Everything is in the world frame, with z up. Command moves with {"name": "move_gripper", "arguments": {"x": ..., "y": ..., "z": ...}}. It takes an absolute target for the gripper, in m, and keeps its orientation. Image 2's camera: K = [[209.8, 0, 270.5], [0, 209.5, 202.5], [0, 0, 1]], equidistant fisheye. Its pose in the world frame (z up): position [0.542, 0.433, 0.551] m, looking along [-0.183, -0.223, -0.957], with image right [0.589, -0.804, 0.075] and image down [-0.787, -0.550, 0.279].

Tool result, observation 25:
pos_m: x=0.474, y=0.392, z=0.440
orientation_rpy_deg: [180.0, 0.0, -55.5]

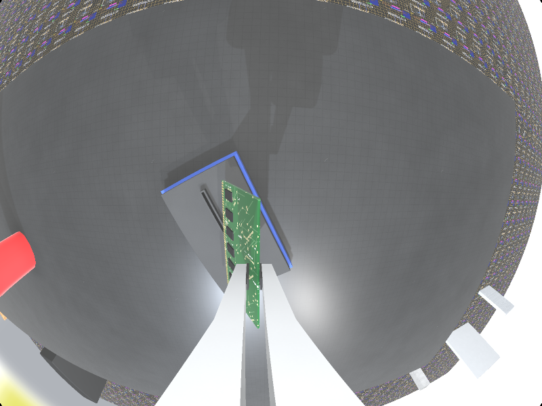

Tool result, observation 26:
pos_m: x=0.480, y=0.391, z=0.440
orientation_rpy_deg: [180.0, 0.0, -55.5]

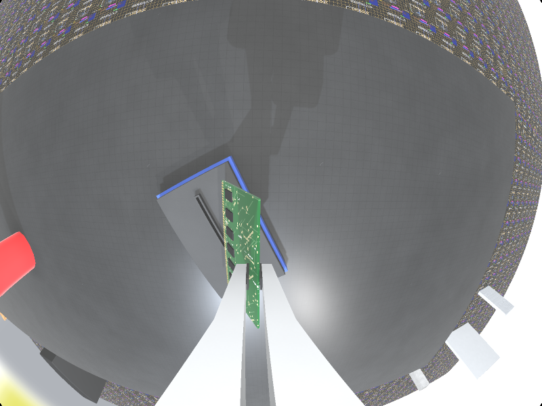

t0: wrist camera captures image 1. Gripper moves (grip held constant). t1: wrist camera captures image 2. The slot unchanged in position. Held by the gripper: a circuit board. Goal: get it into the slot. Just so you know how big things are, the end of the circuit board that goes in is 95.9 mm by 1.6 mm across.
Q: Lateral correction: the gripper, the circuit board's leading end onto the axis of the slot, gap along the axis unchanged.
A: {"name": "move_gripper", "arguments": {"x": 0.470, "y": 0.386, "z": 0.440}}
